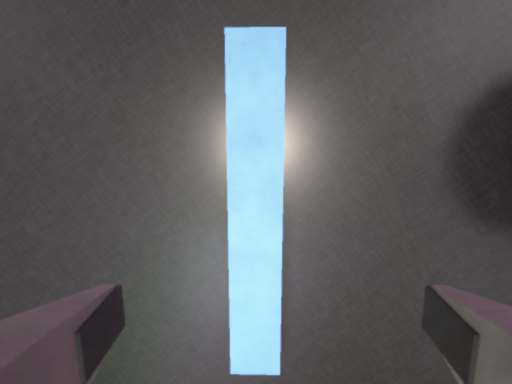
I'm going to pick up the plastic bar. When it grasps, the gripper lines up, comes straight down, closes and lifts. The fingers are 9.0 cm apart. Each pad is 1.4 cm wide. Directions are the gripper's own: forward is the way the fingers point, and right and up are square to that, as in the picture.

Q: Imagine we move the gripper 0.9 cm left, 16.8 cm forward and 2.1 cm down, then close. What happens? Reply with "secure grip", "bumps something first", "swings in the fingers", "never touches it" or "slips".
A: secure grip
